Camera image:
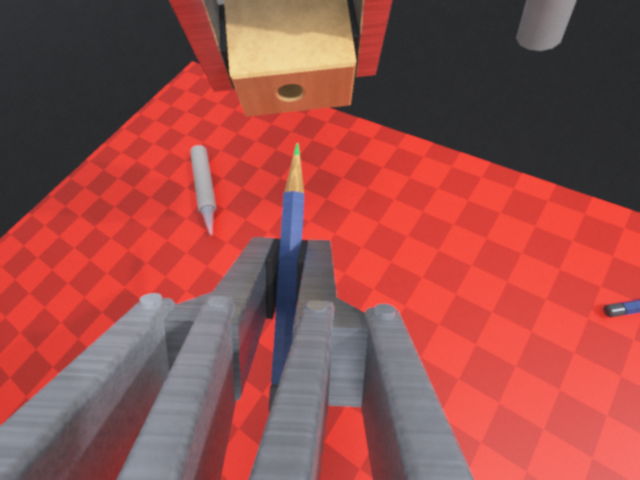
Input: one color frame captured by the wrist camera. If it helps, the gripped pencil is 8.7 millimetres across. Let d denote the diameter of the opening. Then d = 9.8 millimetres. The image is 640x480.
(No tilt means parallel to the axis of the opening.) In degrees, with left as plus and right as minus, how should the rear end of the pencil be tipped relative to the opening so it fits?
-9.2°

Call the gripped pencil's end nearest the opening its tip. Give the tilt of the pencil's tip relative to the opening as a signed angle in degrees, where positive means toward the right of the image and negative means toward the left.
+9.2°

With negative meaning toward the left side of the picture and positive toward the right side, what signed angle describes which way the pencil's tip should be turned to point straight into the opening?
-9.2°

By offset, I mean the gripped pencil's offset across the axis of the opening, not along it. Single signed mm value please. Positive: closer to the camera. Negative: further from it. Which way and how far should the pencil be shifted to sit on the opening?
3.1

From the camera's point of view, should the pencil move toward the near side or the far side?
Toward the near side.

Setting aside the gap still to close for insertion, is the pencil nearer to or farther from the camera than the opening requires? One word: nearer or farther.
farther
